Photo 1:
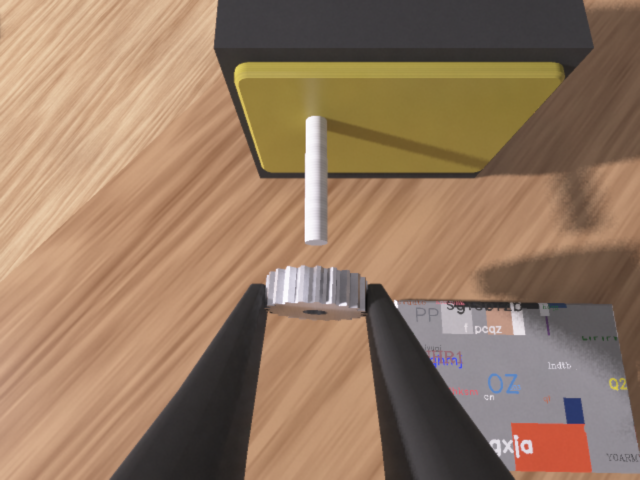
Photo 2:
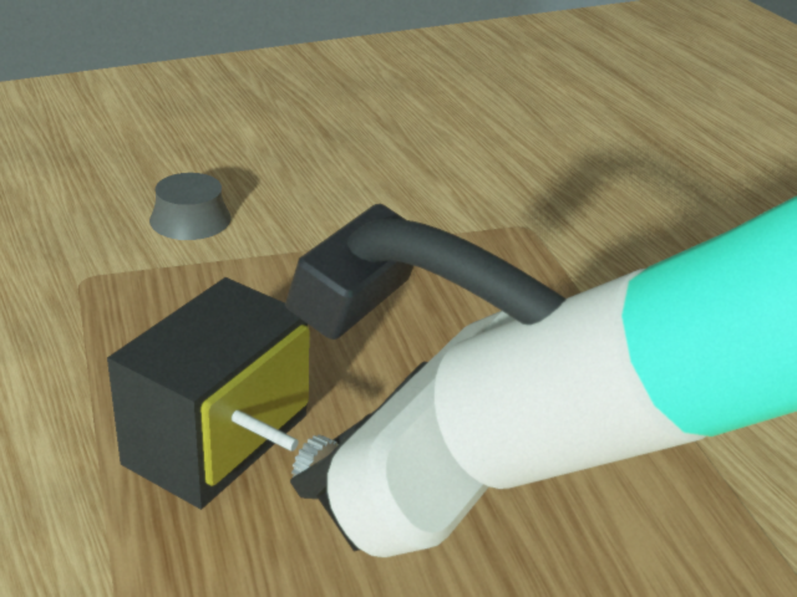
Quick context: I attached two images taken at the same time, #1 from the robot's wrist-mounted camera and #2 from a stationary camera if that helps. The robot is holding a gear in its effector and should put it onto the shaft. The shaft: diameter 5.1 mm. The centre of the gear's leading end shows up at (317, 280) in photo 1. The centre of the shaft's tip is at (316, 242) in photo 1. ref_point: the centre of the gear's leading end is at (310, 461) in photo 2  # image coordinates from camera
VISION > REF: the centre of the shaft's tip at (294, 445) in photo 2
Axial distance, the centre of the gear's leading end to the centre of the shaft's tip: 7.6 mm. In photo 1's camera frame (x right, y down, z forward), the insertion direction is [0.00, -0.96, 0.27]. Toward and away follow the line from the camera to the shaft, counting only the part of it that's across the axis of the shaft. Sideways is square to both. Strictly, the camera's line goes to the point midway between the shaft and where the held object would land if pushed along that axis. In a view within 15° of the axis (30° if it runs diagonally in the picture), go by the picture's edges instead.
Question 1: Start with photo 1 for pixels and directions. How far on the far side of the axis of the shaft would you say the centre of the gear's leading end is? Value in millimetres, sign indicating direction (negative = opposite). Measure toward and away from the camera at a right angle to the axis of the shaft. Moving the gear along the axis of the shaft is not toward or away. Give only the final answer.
4.5

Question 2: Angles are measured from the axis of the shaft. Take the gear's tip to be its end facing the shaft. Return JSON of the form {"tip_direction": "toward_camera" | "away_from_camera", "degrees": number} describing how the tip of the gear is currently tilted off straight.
{"tip_direction": "away_from_camera", "degrees": 5}

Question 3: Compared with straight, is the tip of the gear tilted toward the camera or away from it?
The tip is tilted 5° away from the camera.

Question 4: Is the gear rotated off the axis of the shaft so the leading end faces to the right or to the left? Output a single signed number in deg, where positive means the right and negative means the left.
3

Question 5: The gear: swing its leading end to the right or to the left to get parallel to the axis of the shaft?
left
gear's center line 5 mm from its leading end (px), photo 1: (315, 302)
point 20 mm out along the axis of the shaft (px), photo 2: (335, 465)
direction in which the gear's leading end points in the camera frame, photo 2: [-0.82, -0.29, 0.50]
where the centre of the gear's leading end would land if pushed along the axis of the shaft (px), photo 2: (294, 453)
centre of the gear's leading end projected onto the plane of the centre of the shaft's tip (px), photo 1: (317, 247)

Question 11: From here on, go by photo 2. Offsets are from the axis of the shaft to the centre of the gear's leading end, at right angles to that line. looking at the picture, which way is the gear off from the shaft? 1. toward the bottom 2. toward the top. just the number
1

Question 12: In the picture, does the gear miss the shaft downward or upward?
It misses downward in the picture.
